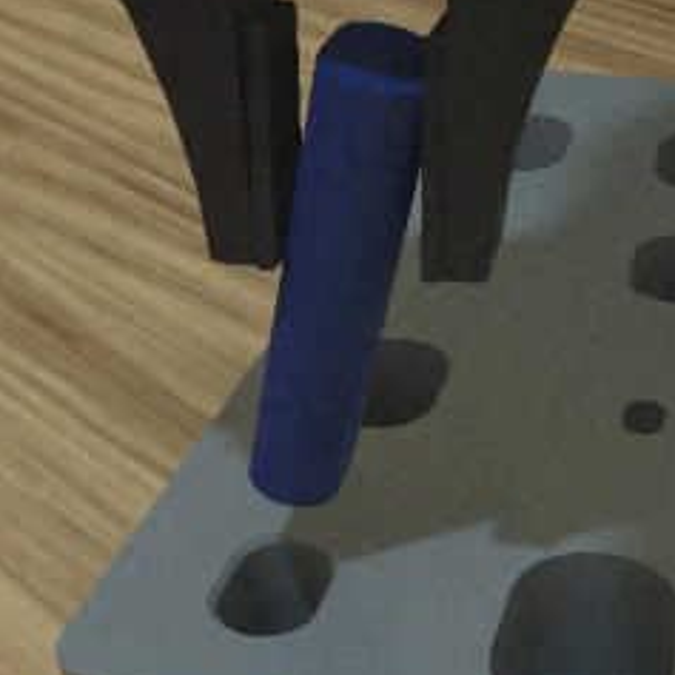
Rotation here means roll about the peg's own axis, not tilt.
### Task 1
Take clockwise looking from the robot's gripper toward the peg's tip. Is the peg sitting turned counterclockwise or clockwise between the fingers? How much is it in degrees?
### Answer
clockwise, 4 deg
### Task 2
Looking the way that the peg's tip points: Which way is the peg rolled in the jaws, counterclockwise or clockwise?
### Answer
clockwise
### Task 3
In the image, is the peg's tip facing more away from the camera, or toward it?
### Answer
away
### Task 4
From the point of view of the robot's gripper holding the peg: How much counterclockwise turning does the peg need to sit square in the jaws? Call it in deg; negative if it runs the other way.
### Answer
4
